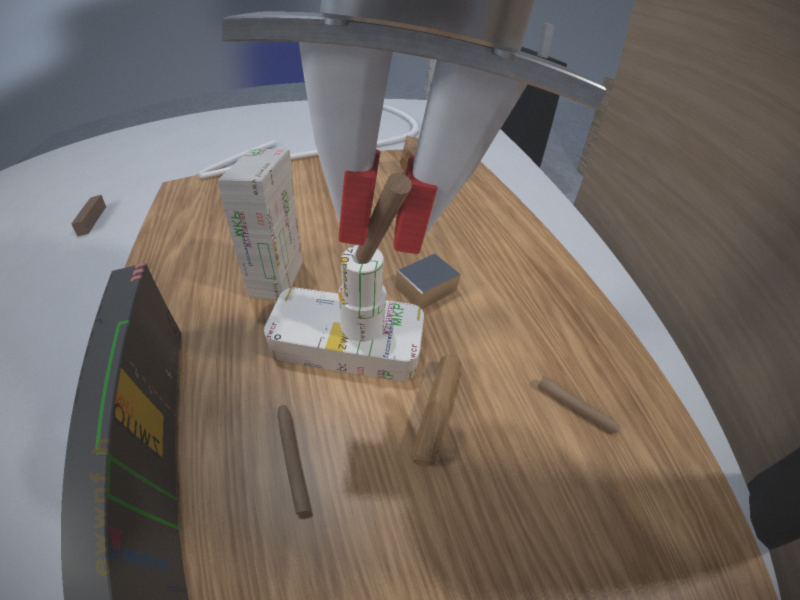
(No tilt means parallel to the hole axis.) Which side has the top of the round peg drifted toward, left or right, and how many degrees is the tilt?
Right, 10°
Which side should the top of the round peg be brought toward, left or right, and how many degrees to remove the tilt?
Left, 10°
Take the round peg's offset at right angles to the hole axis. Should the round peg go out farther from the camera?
Yes
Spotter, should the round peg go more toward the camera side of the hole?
No
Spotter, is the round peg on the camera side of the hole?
Yes
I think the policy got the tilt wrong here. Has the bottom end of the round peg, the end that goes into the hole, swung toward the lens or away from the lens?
away
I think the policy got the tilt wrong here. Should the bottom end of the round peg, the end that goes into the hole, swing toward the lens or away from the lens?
toward
